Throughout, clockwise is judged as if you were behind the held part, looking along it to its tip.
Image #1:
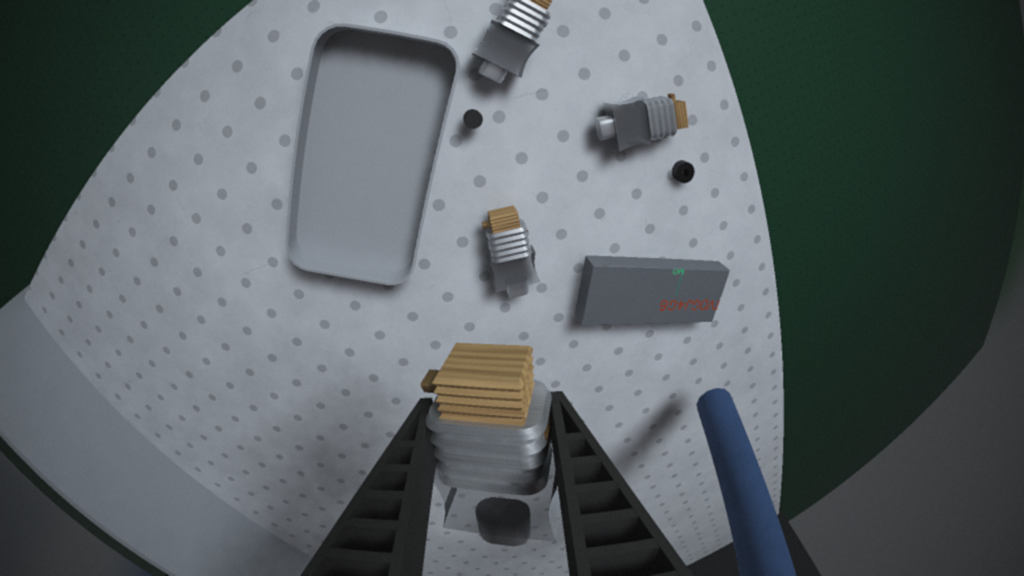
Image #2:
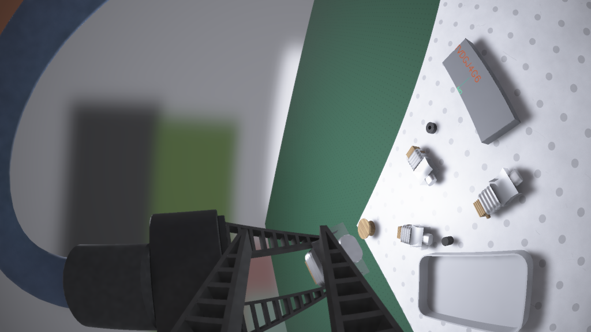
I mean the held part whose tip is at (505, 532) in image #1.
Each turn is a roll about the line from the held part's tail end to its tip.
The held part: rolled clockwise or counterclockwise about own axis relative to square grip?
clockwise
